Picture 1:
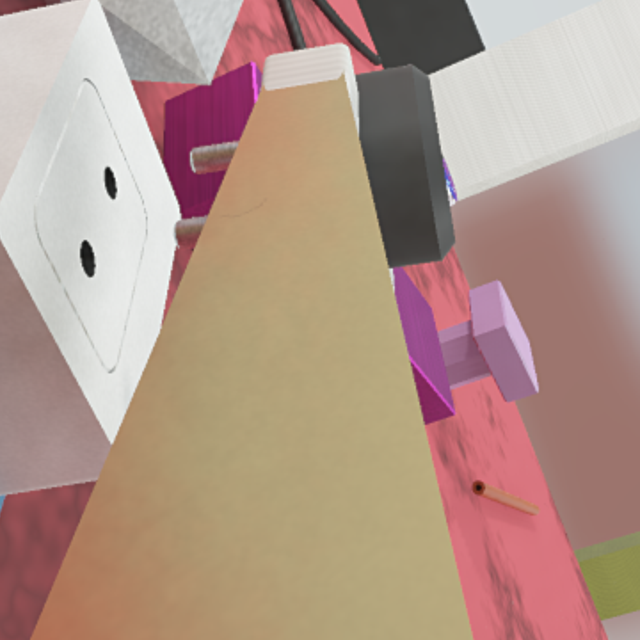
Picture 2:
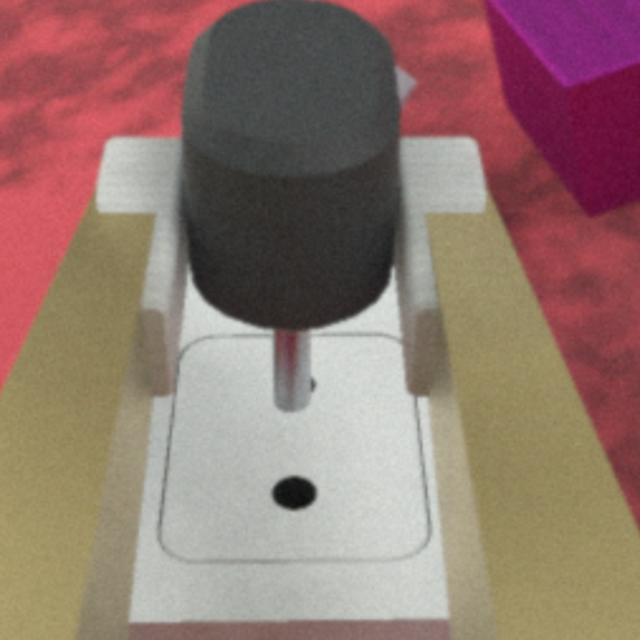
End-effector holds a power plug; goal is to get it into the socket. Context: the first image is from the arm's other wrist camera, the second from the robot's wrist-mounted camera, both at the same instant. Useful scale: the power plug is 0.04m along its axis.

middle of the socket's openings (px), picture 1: (99,218)
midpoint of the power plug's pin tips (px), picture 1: (185,196)
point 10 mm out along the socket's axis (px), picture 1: (161,207)
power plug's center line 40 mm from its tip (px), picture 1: (441,156)
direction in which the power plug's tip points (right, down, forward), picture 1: [-0.98, 0.15, 0.11]
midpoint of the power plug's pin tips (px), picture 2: (292,347)
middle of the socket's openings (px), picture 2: (294,436)
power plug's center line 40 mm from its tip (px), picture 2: (291,64)
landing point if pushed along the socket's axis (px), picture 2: (294,427)
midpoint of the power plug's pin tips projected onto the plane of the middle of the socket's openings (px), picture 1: (101,212)
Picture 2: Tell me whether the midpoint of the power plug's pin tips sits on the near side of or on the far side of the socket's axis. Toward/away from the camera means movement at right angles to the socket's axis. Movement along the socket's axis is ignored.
far side
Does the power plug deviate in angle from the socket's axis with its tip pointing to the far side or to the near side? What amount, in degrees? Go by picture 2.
far side, 1.5 degrees
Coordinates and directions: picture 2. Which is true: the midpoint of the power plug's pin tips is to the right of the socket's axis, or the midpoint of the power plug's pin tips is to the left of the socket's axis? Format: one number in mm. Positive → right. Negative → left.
0
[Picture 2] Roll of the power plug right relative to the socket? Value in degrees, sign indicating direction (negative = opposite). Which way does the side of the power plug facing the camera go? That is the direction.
0.0
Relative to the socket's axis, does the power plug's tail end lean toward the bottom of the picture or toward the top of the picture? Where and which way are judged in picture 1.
down
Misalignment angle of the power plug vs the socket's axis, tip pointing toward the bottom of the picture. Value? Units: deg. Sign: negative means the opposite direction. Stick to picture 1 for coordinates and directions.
-1.8
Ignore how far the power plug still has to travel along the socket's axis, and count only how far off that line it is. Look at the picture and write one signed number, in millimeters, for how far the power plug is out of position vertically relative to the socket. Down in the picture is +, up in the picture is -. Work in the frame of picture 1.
-1 mm
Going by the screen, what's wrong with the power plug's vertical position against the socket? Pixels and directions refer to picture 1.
It's high
